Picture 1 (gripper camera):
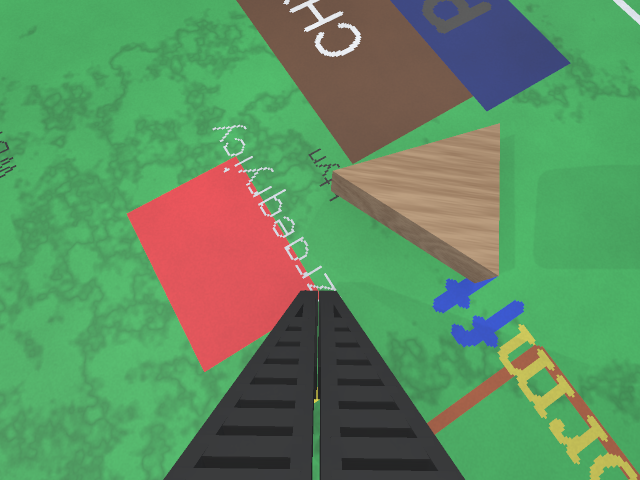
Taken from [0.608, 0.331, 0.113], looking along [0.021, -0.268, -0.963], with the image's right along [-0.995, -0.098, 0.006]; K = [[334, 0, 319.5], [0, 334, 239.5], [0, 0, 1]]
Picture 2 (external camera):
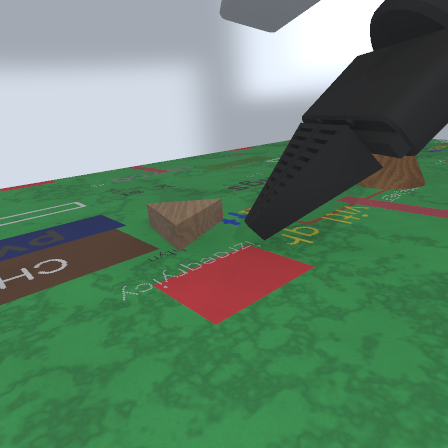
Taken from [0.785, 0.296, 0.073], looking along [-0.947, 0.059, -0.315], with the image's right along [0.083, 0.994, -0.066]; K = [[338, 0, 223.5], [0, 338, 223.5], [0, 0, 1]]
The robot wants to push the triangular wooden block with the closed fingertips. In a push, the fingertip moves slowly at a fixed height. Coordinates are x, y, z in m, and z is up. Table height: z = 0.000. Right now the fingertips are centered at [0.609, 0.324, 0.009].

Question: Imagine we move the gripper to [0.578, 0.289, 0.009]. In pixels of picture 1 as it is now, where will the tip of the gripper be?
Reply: [422, 210]

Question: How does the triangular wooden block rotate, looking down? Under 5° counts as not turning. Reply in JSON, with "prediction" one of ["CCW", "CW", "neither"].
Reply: {"prediction": "neither"}

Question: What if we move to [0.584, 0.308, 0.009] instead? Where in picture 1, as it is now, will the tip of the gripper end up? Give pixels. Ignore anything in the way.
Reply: [401, 264]

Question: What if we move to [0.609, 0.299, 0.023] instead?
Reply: [327, 213]

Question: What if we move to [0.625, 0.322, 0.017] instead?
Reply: [262, 291]

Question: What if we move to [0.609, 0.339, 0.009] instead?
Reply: [313, 359]
